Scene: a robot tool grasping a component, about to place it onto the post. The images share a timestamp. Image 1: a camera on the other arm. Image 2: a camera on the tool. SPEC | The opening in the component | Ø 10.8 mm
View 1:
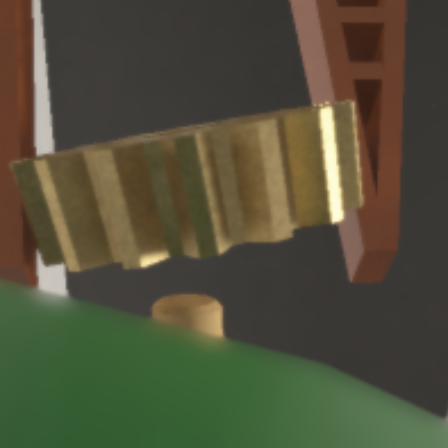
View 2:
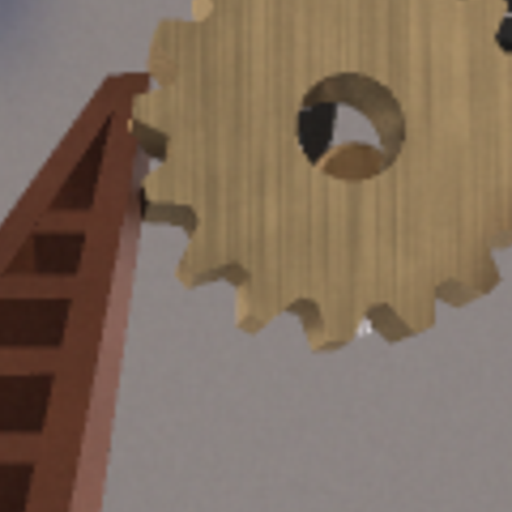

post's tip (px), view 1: (186, 300)
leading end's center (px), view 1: (202, 225)
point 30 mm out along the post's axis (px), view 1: (174, 47)
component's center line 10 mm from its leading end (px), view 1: (185, 141)
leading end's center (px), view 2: (331, 152)
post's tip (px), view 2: (354, 182)
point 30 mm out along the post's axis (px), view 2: (357, 123)
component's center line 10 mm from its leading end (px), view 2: (348, 129)
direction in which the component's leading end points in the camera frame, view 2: [-0.18, 0.15, 0.97]
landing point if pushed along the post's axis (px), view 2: (331, 170)
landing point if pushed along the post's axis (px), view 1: (205, 302)

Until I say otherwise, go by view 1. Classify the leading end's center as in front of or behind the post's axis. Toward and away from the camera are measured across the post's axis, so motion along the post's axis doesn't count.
in front

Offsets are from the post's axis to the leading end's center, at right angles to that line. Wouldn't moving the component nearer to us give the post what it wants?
No

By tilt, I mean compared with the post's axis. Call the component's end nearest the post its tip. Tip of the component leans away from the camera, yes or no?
Yes

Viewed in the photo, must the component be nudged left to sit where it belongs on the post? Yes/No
Yes

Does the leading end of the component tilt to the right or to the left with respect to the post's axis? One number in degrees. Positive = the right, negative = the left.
10.2

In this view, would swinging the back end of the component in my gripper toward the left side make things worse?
Yes

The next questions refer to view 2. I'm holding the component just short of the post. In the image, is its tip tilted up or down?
Down
